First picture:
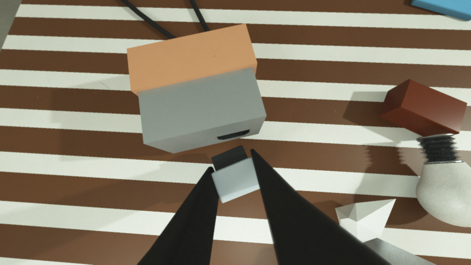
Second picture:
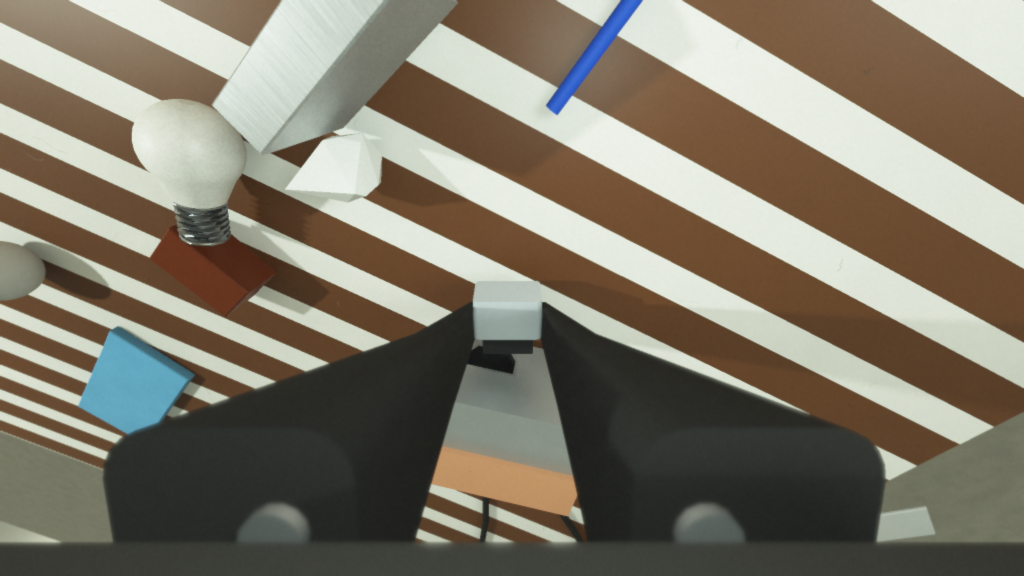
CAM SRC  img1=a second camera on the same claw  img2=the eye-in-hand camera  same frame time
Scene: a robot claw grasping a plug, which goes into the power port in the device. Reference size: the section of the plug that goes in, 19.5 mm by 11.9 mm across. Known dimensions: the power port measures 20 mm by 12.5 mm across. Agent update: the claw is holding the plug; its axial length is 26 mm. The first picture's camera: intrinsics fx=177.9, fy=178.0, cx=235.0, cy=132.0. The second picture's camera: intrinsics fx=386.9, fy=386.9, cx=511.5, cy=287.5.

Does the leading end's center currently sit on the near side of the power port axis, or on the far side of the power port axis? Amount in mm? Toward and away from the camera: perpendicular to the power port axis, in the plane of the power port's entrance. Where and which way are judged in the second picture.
0.3 mm to the near side

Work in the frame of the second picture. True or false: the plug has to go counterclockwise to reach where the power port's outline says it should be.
False.

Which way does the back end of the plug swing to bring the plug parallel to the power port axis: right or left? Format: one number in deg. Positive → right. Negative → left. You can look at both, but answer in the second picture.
8
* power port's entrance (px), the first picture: (233, 135)
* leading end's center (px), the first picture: (228, 152)
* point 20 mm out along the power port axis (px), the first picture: (241, 167)
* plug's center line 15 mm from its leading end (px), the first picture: (237, 175)
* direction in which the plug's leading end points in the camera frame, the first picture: [-0.37, -0.90, 0.23]
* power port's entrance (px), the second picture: (491, 358)
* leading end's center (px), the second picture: (508, 344)
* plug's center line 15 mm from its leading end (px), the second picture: (507, 314)
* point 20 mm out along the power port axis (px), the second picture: (497, 321)
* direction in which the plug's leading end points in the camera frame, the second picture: [0.00, 0.85, 0.53]
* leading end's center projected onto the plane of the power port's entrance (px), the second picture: (504, 361)
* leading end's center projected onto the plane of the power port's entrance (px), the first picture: (224, 137)

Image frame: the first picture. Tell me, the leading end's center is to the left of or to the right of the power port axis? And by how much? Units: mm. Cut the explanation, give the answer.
5.6 mm left

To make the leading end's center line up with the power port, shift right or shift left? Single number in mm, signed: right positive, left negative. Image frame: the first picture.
5.6
